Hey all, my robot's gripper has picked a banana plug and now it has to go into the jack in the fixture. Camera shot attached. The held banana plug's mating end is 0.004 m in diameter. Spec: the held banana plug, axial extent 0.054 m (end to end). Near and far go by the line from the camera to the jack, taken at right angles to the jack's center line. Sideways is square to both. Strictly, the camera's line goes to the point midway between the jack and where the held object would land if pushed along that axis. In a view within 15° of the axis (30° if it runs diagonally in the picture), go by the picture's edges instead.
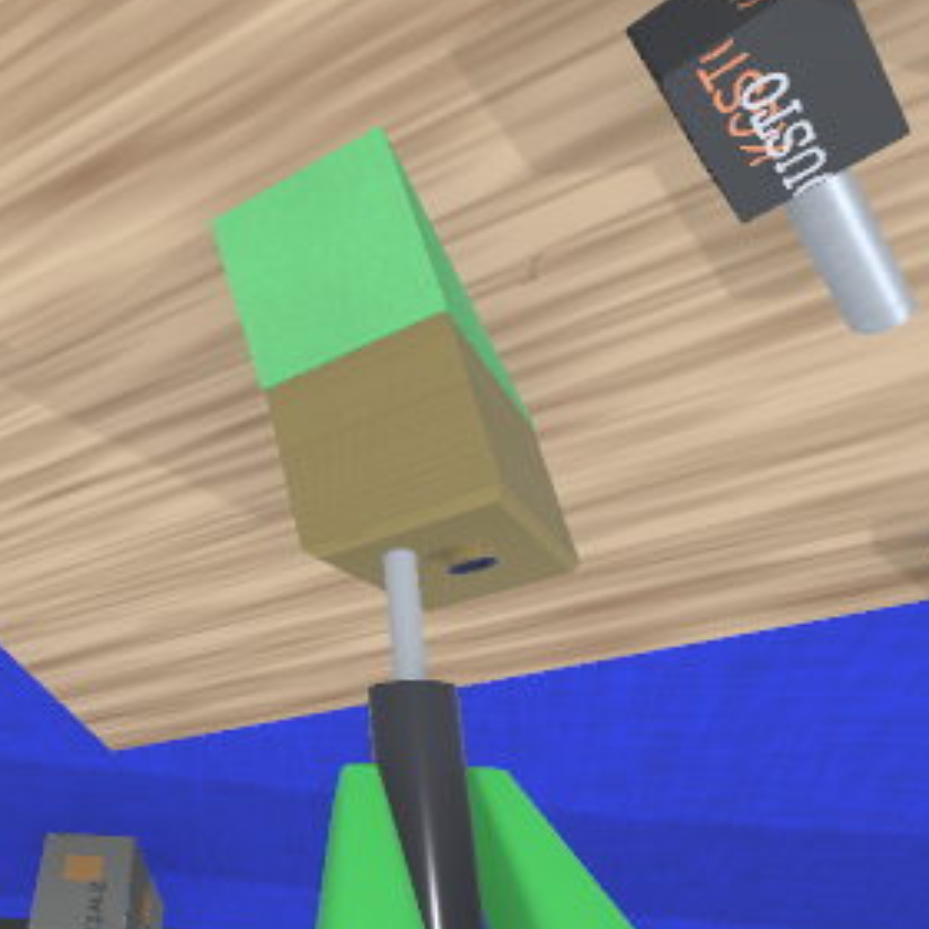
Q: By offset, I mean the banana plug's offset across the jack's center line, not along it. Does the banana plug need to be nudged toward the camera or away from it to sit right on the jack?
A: Away from it
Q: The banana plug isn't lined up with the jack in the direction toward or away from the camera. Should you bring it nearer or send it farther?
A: Farther
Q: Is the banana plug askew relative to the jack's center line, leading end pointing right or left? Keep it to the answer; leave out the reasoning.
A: right
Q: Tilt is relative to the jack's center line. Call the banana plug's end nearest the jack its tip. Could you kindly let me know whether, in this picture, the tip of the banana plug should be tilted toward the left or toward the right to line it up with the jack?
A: The tip should be tilted toward the left.
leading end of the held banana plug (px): (398, 551)
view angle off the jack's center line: 75°
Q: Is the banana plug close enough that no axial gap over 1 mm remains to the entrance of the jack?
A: yes
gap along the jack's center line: 0.4 mm
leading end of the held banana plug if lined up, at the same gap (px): (473, 568)
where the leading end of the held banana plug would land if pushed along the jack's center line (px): (398, 548)
